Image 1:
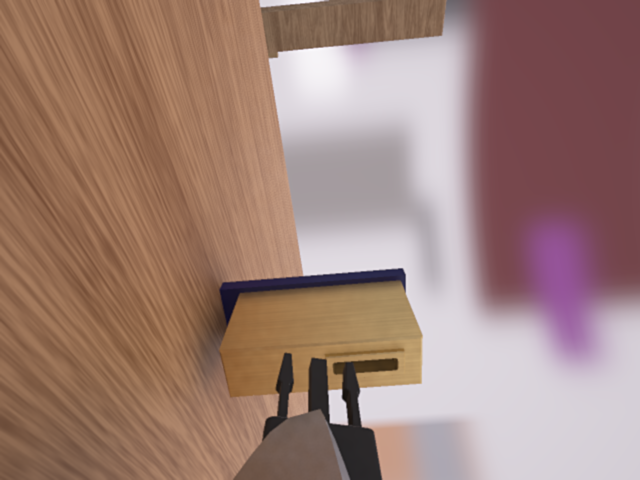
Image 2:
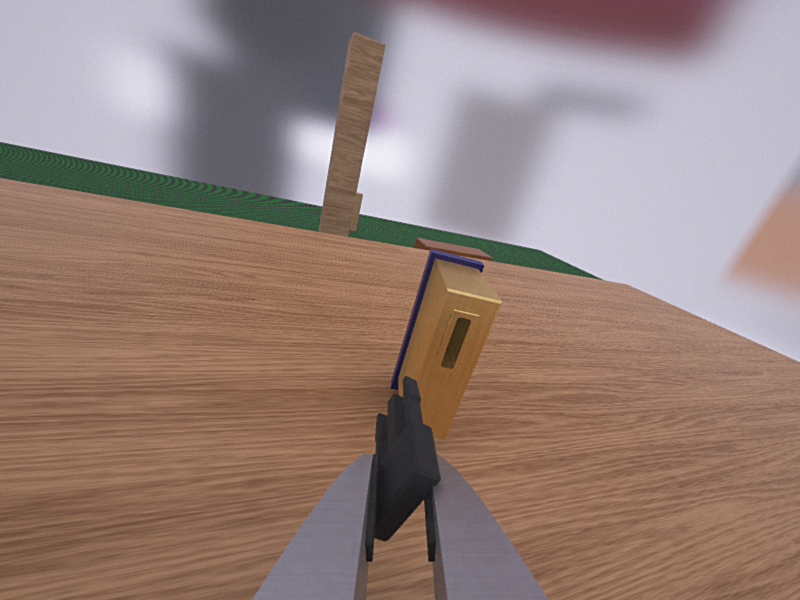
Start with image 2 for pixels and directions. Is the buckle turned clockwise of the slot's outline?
Yes.
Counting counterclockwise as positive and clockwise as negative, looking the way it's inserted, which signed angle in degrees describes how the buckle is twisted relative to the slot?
-16.4°
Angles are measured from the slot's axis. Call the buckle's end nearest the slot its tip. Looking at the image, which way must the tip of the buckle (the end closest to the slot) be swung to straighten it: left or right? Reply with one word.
right
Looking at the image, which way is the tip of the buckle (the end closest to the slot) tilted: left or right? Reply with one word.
left
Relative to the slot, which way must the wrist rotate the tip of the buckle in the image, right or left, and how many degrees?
Right, 2.2 degrees
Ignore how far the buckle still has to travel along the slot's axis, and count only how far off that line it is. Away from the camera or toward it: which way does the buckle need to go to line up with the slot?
toward
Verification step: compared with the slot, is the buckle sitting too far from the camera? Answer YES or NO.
YES
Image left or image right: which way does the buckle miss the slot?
Image left
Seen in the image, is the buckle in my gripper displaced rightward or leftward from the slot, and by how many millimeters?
Leftward, 29.0 mm
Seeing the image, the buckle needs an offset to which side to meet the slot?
The right
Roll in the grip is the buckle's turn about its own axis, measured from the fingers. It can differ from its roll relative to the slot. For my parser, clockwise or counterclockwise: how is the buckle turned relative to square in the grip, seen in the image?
clockwise
